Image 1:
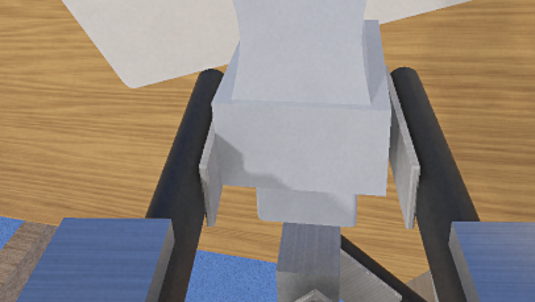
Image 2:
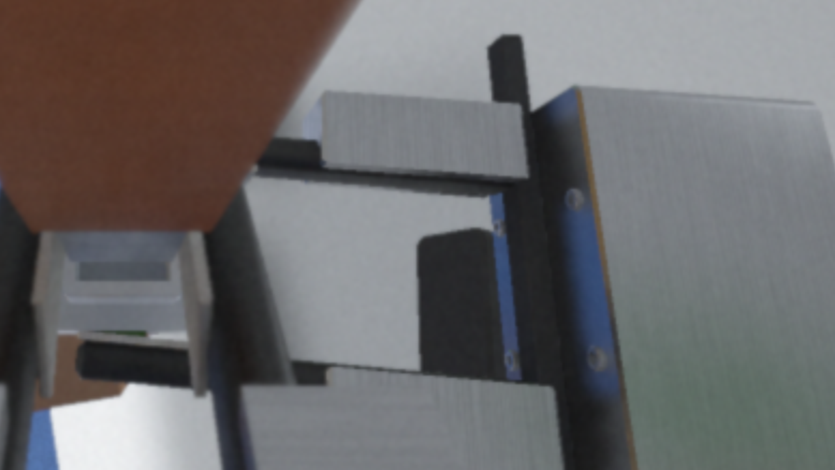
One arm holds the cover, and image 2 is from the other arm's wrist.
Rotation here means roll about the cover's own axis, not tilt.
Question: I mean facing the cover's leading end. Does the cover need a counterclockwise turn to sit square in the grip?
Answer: No
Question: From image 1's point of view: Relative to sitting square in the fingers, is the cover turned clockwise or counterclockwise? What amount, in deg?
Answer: Clockwise, 5 deg
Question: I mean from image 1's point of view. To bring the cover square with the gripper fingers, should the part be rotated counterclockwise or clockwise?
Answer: Counterclockwise
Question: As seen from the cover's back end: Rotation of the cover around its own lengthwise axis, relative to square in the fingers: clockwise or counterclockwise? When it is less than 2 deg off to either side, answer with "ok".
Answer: Clockwise
